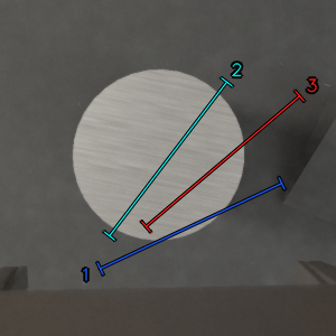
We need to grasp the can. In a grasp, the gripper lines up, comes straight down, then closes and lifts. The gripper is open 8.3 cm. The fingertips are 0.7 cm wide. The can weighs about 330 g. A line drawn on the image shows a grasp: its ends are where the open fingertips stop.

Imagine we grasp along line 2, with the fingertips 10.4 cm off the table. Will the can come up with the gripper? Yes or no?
Yes
